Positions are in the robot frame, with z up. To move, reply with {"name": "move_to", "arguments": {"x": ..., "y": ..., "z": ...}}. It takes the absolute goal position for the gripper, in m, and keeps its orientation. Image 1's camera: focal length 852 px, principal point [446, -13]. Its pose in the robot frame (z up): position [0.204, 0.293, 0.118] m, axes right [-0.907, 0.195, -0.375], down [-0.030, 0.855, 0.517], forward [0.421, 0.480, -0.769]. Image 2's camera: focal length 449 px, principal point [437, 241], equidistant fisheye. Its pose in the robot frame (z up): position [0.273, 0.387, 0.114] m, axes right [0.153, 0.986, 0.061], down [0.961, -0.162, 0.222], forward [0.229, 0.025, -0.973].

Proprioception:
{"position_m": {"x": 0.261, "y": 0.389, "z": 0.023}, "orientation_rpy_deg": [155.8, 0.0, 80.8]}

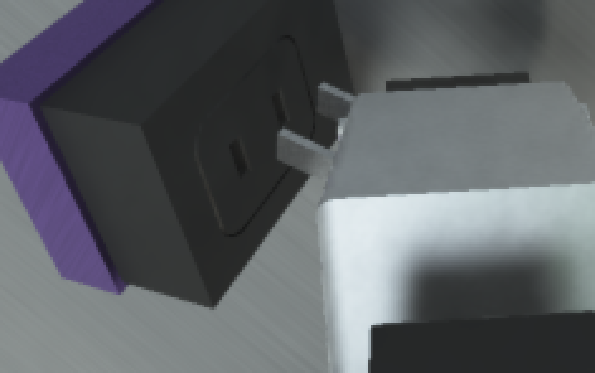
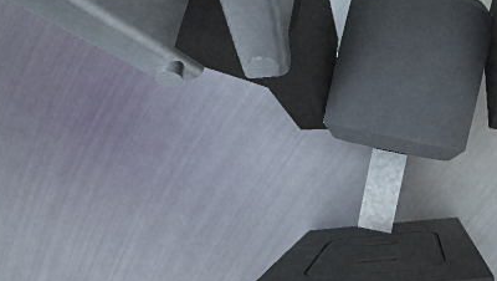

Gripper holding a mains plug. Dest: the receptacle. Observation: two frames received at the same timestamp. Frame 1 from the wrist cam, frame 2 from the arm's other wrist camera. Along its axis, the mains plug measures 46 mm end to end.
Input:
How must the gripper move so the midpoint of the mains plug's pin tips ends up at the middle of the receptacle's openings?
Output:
{"name": "move_to", "arguments": {"x": 0.266, "y": 0.389, "z": 0.028}}
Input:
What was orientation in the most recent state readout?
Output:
[155.8, 0.0, 80.8]
